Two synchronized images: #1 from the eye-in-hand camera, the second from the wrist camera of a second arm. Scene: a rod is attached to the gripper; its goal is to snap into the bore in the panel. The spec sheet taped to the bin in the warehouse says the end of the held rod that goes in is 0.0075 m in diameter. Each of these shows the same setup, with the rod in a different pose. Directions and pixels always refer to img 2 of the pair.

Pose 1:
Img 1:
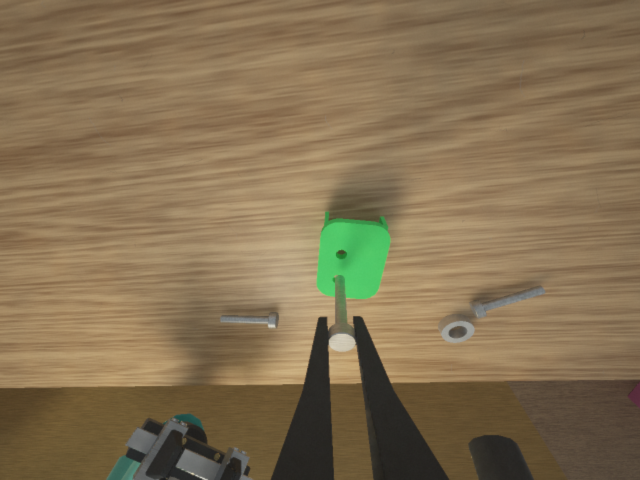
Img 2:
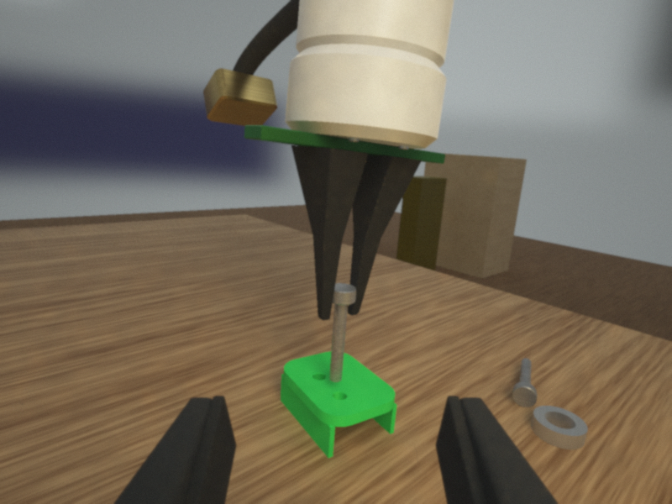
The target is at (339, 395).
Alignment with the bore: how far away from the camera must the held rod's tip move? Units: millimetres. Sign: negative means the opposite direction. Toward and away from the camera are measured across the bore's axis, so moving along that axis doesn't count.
-5.5
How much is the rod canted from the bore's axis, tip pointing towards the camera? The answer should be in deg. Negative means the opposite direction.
0
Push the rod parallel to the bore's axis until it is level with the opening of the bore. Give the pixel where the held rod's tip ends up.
(334, 389)

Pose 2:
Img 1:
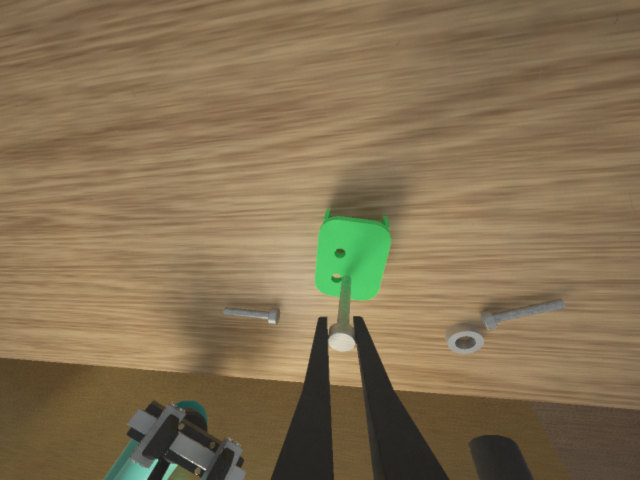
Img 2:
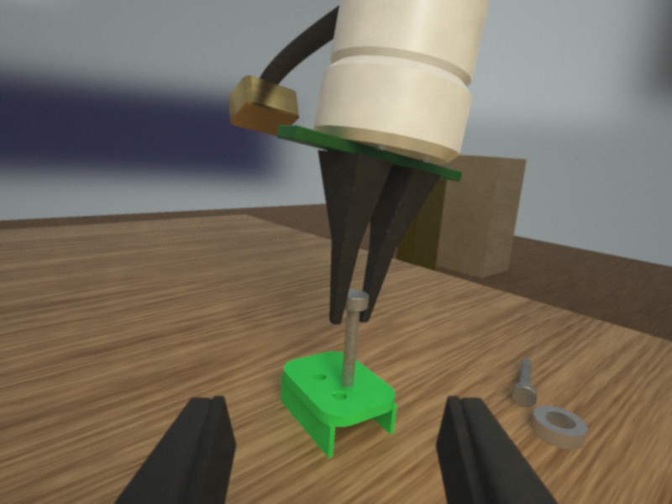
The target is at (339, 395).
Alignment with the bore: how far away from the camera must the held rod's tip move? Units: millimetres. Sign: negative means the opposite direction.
-7.4
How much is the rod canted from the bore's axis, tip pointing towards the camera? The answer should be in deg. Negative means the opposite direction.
0
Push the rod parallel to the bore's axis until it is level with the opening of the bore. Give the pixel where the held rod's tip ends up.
(346, 389)

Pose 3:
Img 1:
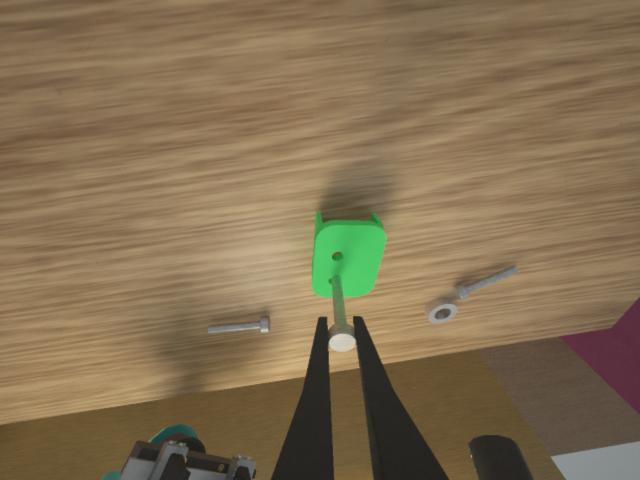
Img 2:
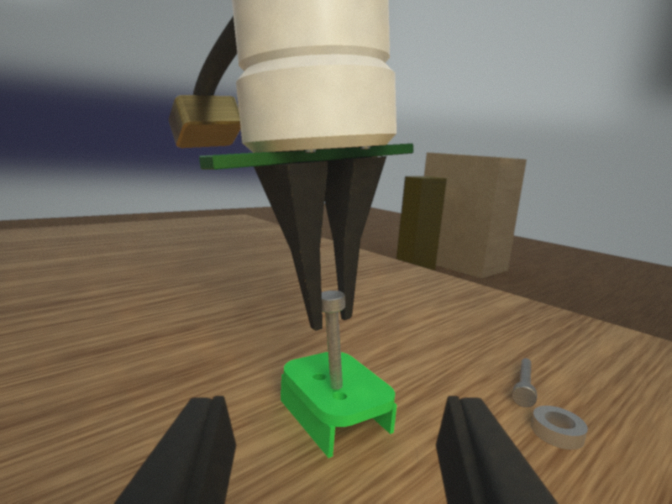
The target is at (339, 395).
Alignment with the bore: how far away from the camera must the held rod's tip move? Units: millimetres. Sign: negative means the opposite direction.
-4.4
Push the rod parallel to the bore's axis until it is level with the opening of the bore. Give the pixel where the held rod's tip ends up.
(336, 391)

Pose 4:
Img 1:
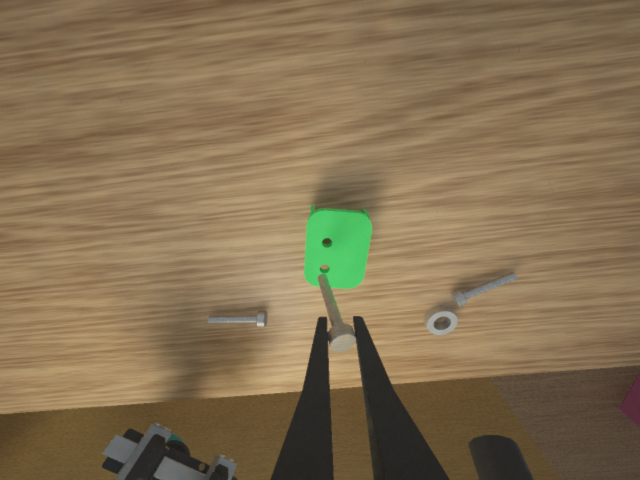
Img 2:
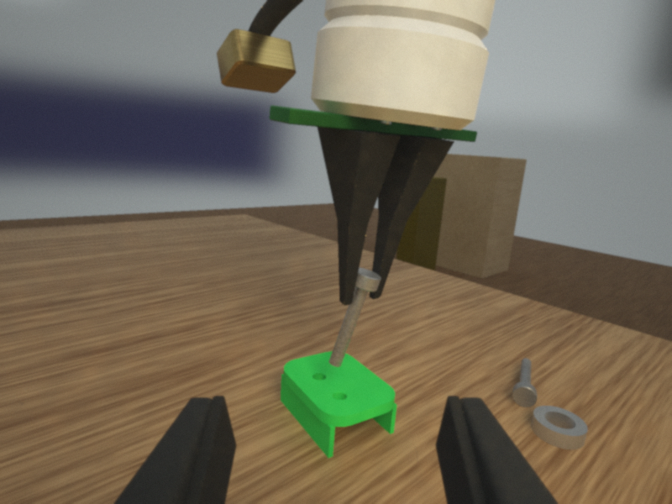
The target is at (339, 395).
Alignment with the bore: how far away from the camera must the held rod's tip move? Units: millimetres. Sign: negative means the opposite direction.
-1.4
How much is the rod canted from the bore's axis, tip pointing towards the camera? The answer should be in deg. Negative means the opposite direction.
1
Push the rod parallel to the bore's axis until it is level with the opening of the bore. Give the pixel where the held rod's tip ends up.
(332, 393)

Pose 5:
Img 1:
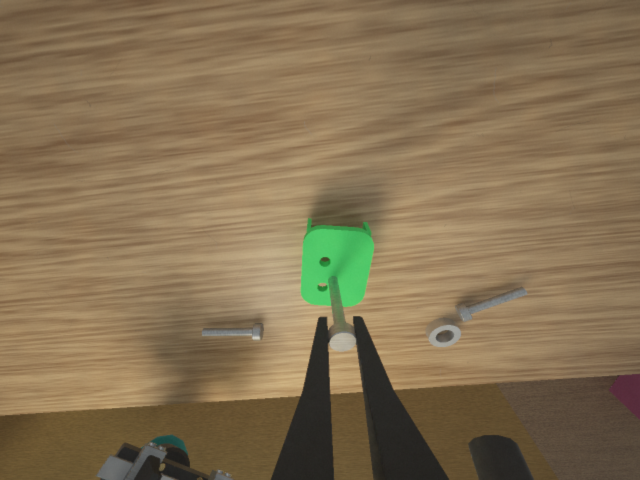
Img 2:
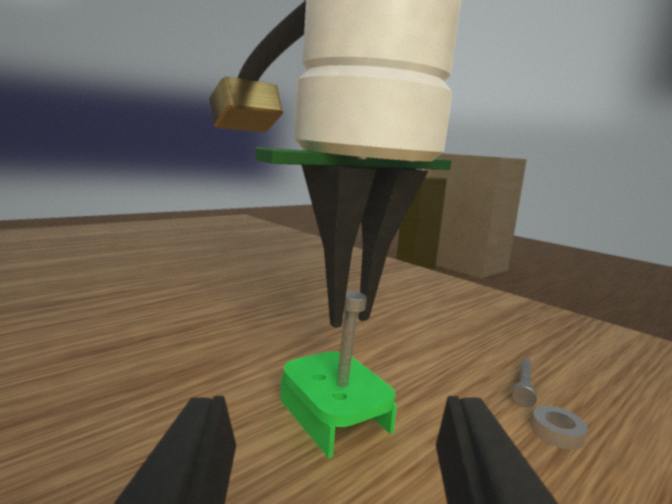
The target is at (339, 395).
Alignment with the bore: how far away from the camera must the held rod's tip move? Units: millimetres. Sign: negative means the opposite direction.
-10.9
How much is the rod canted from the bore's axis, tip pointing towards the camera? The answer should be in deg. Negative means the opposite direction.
2
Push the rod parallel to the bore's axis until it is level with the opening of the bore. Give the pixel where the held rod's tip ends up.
(342, 385)
